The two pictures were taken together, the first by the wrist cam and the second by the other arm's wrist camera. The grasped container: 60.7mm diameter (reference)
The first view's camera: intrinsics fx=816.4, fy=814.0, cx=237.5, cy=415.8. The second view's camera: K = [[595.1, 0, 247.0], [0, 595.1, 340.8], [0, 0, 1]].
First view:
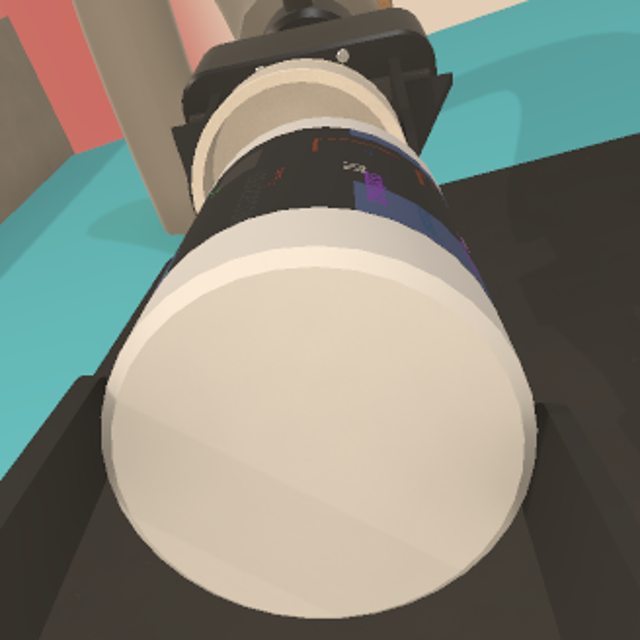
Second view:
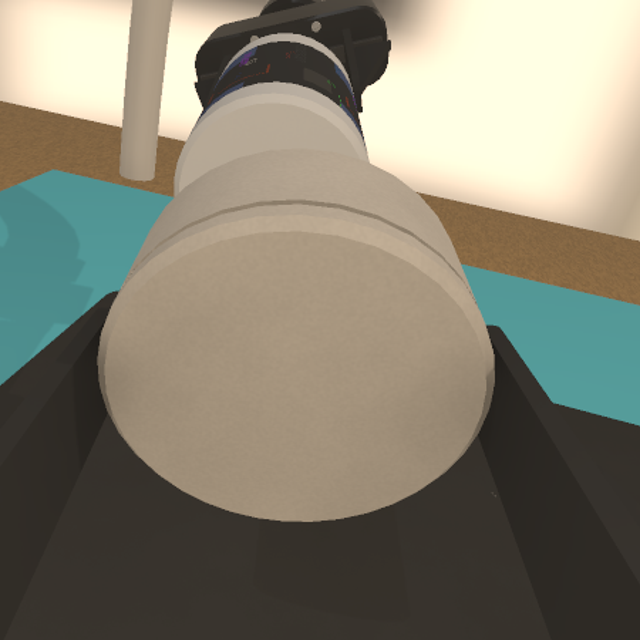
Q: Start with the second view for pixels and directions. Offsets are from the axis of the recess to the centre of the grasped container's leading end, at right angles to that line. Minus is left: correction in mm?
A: 8.2 mm
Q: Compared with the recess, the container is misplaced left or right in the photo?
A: Left
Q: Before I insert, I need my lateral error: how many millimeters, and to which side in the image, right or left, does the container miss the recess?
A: 8.2 mm, left
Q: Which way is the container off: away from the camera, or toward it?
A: away
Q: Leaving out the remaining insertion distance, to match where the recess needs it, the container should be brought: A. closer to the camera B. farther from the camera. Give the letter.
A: A
